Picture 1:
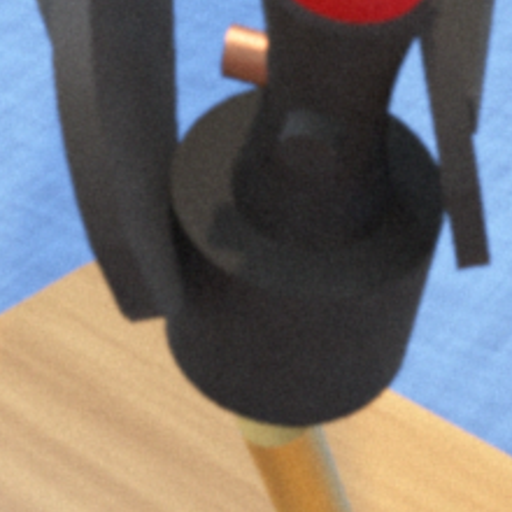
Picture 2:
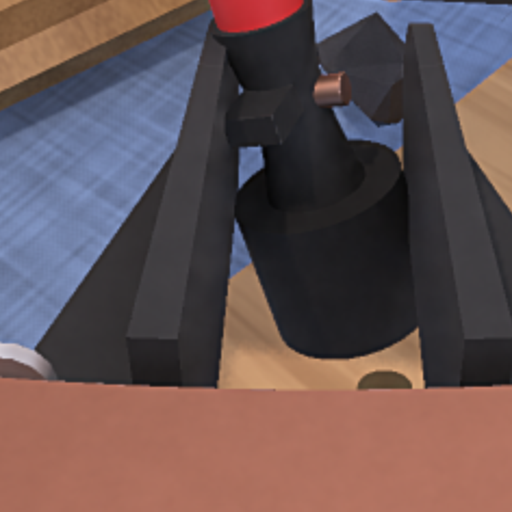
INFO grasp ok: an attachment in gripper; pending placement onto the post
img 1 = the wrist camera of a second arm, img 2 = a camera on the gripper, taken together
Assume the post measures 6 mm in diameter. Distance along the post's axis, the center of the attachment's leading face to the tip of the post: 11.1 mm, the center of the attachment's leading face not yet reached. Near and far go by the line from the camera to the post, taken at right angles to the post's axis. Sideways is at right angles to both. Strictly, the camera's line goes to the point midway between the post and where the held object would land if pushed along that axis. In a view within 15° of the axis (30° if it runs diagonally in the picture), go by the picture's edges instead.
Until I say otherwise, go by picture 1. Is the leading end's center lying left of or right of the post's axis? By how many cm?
0.3 cm right

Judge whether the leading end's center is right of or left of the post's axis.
Right

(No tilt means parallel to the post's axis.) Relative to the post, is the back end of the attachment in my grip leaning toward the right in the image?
Yes

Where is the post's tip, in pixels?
(275, 412)

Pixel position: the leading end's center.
(288, 325)

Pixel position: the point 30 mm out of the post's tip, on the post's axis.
(176, 162)

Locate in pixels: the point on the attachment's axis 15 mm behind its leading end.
(310, 192)

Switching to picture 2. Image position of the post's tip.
(384, 387)

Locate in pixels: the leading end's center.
(357, 308)

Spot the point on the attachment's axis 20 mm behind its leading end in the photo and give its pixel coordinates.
(303, 145)

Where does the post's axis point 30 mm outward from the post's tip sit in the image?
(393, 150)

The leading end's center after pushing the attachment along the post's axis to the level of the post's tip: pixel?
(356, 388)

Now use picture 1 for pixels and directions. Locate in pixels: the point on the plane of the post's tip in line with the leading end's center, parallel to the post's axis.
(316, 404)
